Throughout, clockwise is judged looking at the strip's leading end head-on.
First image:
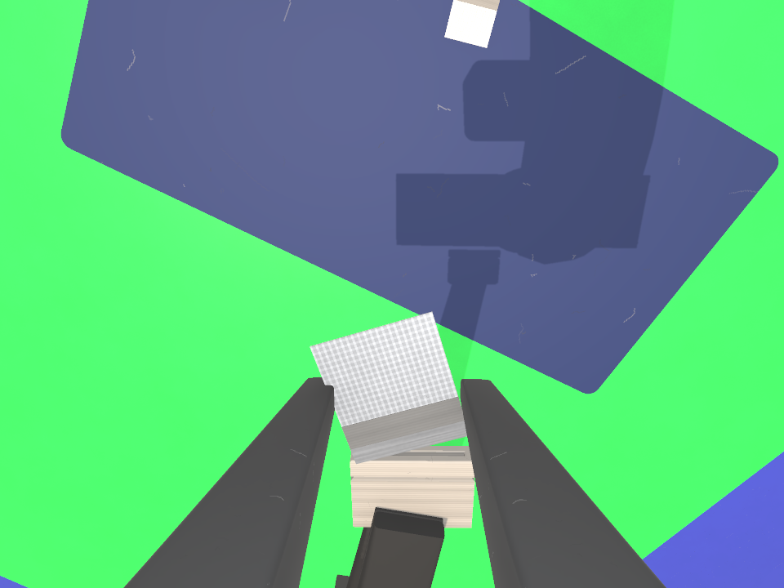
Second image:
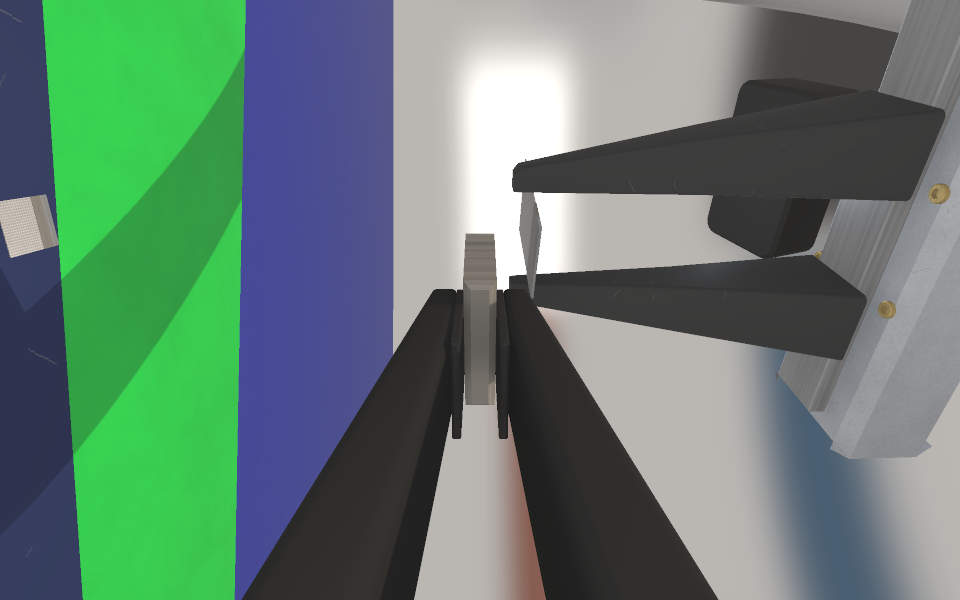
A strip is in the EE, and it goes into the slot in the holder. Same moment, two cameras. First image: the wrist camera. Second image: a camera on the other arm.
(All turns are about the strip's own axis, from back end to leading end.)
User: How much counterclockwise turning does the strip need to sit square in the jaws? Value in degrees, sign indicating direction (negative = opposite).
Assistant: -1

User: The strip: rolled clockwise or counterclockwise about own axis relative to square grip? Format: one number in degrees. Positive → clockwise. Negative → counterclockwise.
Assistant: -1
